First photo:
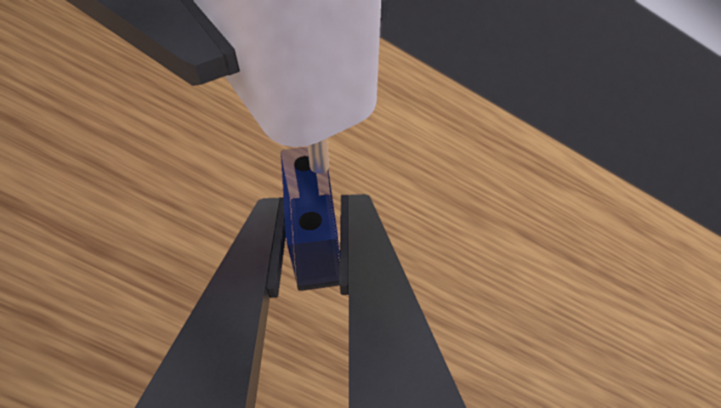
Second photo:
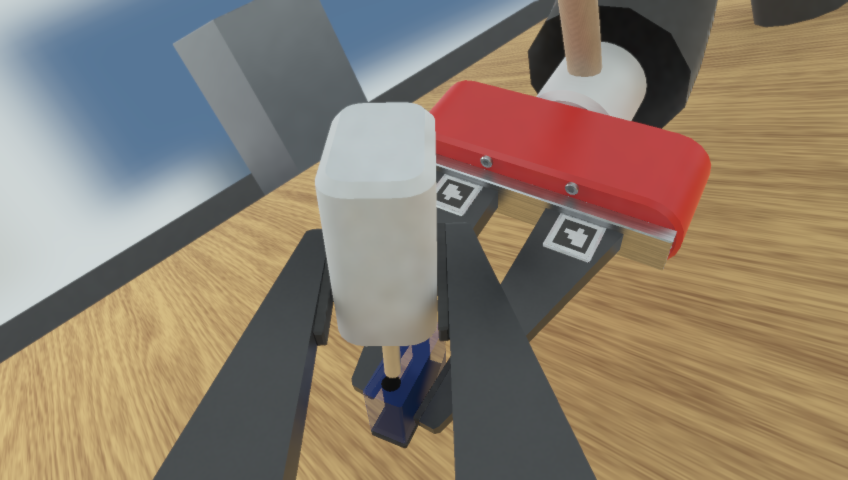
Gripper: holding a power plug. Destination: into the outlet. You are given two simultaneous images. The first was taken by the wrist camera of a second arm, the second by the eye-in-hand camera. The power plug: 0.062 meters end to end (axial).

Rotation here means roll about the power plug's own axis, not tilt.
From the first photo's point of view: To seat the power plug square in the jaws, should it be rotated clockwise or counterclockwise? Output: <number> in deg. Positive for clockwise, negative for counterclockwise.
0
